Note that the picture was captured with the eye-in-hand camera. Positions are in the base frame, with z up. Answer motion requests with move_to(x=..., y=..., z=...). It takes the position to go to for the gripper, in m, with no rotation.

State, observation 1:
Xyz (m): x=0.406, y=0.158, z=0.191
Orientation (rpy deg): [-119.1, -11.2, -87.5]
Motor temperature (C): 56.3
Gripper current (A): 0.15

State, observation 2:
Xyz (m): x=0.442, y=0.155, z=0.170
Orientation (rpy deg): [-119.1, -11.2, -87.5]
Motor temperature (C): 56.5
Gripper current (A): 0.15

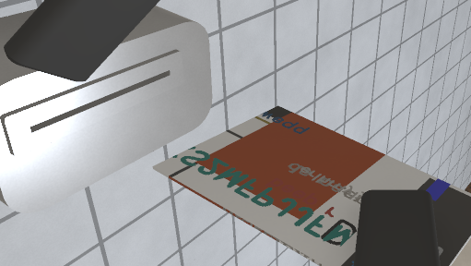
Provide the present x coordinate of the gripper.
0.442 m

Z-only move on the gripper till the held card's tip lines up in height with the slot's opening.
move_to(x=0.442, y=0.155, z=0.115)

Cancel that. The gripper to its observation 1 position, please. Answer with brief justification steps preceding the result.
Now at x=0.442, y=0.155, z=0.170
Move by x=-0.036, y=0.003, z=0.021
x: 0.442 - 0.036 = 0.406
y: 0.155 + 0.003 = 0.158
z: 0.170 + 0.021 = 0.191
Answer: move_to(x=0.406, y=0.158, z=0.191)

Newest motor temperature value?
56.5 C

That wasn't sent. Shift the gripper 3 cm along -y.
move_to(x=0.442, y=0.125, z=0.170)
